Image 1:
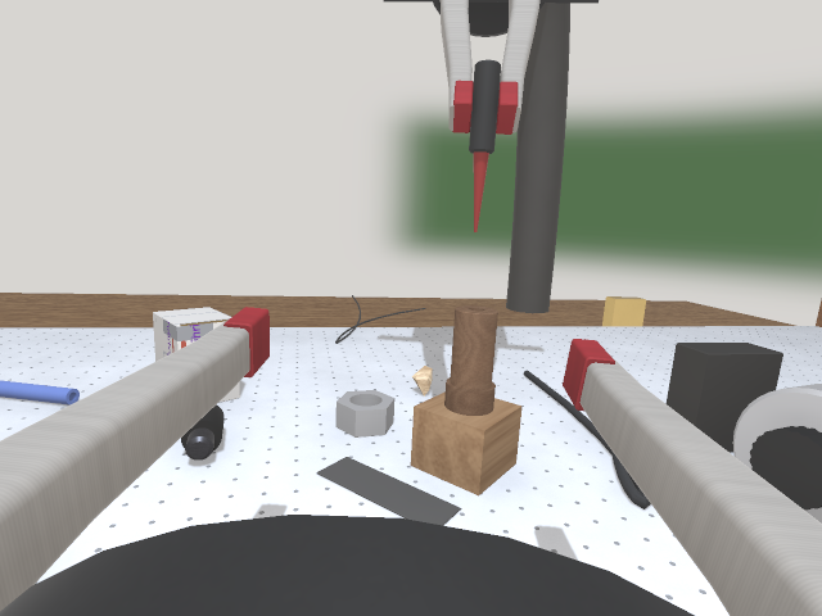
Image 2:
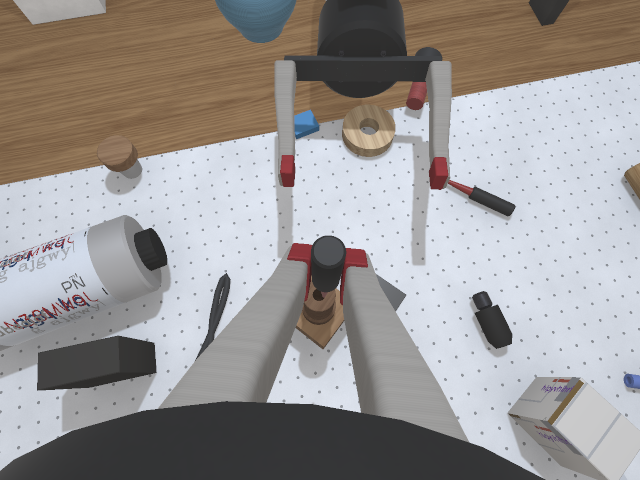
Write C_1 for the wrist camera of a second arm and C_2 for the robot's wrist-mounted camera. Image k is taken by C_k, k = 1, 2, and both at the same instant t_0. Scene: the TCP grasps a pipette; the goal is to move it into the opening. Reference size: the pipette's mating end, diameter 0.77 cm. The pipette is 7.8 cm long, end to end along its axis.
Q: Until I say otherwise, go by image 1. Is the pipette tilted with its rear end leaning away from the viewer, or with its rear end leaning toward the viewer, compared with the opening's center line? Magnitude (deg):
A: 0°

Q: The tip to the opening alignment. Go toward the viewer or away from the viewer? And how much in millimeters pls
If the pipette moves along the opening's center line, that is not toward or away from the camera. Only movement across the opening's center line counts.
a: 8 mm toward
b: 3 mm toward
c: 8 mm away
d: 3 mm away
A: a

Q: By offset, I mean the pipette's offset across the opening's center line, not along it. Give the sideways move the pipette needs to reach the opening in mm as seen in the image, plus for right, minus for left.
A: +4 mm

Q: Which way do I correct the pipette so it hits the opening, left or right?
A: right
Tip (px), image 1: [475, 232]
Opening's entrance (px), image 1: [476, 309]
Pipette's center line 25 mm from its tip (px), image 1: [479, 180]
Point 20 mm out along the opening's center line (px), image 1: [479, 269]
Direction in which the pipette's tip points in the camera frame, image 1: [-0.05, 0.98, 0.21]
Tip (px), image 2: [323, 296]
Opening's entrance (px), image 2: [319, 294]
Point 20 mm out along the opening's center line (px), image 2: [319, 288]
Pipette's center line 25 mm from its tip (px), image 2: [325, 285]
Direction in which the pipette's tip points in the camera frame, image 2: [-0.01, 0.34, 0.94]
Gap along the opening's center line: 38 mm
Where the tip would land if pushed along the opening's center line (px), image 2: [322, 307]
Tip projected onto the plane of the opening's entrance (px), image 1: [469, 306]
